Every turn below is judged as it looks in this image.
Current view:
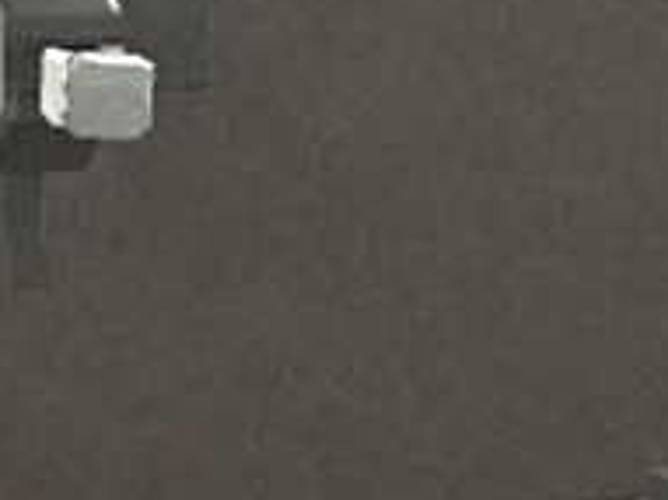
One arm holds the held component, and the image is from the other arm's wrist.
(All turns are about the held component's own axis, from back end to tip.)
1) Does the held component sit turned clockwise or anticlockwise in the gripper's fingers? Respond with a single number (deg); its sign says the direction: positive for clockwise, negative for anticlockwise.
4.2

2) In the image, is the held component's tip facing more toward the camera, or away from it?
toward

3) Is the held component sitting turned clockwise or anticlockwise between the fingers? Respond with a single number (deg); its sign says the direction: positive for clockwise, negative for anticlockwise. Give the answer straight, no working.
4.2
